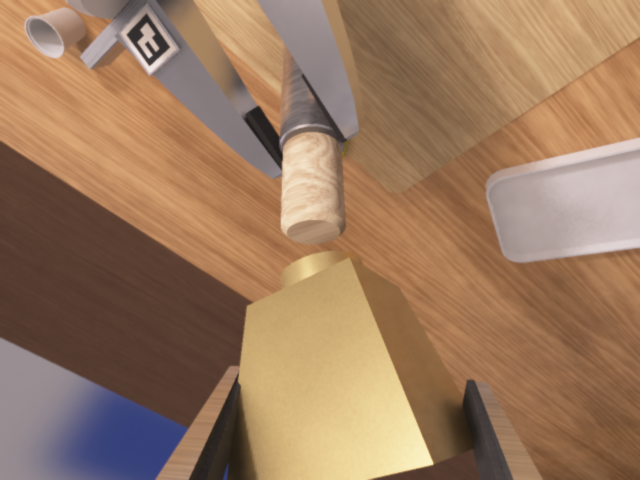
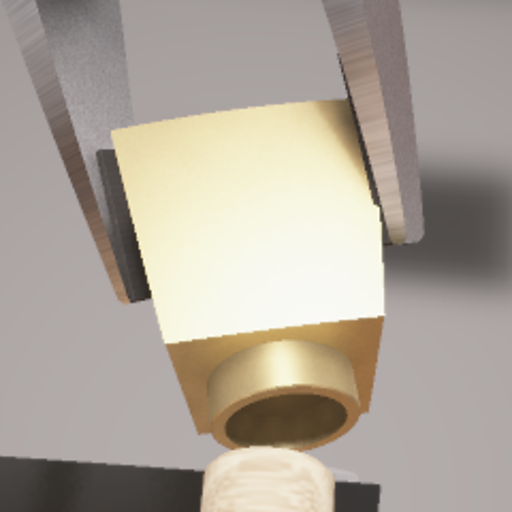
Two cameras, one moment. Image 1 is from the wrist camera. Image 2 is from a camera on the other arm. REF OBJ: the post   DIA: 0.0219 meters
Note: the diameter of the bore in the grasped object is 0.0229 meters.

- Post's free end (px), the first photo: x=313, y=232
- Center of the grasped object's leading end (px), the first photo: x=321, y=270
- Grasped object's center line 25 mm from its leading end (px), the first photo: x=338, y=343
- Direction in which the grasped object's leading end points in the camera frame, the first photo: [-0.21, -0.84, 0.49]
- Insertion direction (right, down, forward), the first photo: [-0.02, -0.89, 0.46]
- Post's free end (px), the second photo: x=270, y=465
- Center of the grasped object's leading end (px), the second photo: x=286, y=424
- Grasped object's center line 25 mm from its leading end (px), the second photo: x=270, y=315
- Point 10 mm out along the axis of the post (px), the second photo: x=274, y=411
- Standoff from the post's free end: 11 mm
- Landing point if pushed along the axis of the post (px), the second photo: x=282, y=479
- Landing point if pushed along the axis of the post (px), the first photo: x=320, y=242
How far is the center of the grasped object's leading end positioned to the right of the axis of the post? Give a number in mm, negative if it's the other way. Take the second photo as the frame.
2
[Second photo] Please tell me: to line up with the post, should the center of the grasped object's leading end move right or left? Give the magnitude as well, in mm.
2 mm left
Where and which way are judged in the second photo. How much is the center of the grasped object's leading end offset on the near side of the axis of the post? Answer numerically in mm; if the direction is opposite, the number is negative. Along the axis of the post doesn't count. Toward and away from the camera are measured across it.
-7
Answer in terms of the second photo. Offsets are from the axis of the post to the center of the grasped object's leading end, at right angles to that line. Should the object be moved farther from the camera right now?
No
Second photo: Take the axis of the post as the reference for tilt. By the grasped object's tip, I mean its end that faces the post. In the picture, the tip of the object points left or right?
right
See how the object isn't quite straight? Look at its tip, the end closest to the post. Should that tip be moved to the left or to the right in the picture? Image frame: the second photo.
Left
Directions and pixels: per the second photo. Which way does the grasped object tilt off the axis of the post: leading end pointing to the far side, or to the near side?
Near side
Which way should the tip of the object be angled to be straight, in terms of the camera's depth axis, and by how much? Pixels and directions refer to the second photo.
Away from the camera, 4°
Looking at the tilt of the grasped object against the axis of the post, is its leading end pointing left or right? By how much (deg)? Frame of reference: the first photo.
11° left
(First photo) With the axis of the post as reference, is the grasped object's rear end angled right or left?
Right
